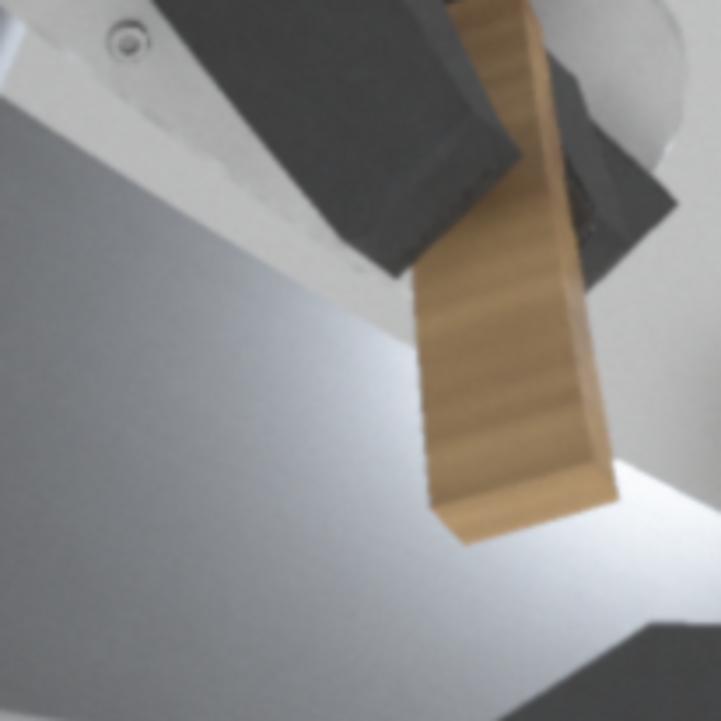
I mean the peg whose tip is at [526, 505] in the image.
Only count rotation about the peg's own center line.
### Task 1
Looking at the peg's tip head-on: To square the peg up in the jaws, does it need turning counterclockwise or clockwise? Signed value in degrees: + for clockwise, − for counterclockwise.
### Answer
-17
